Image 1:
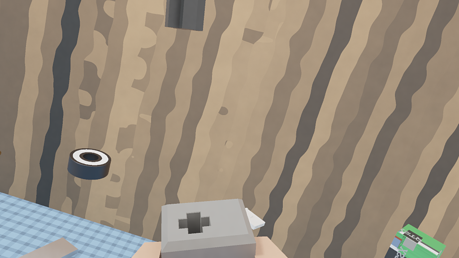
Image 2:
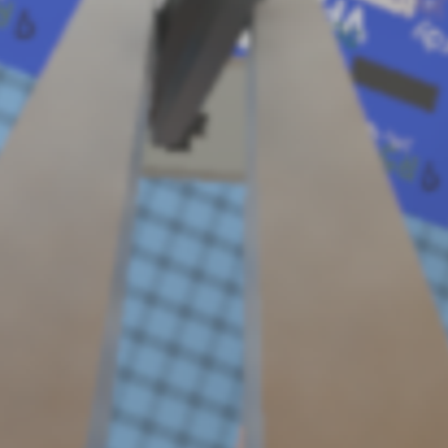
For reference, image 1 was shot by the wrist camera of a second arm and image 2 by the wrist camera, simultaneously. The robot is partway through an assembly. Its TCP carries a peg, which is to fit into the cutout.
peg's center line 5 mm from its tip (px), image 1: (185, 4)
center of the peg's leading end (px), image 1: (183, 29)
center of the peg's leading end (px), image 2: (159, 114)
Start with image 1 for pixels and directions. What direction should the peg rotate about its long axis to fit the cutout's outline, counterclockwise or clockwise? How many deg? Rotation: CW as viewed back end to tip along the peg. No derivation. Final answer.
clockwise, 12 degrees
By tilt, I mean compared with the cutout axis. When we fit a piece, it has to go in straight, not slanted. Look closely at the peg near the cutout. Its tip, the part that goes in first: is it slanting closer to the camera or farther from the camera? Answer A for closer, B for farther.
A
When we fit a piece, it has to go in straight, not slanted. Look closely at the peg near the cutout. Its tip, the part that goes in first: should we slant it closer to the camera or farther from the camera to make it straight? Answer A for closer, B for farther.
B
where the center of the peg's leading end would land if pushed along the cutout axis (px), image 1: (190, 224)
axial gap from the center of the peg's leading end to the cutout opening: 53 mm
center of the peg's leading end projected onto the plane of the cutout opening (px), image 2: (171, 127)
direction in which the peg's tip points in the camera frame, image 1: [-0.11, 0.97, 0.22]
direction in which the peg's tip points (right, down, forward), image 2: [-0.11, 0.39, 0.91]
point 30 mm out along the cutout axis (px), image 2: (174, 115)
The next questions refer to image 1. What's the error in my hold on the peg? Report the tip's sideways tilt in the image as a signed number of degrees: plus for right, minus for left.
-7°
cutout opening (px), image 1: (194, 222)
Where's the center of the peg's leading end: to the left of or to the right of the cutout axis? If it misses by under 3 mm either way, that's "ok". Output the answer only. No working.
ok
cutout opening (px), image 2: (179, 123)
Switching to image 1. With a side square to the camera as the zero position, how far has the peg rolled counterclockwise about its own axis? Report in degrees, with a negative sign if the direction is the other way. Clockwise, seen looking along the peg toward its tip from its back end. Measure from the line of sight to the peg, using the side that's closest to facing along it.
15
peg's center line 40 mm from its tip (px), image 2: (206, 13)
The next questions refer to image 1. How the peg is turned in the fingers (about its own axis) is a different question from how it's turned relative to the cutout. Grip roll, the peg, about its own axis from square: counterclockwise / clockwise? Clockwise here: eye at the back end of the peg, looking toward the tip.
counterclockwise
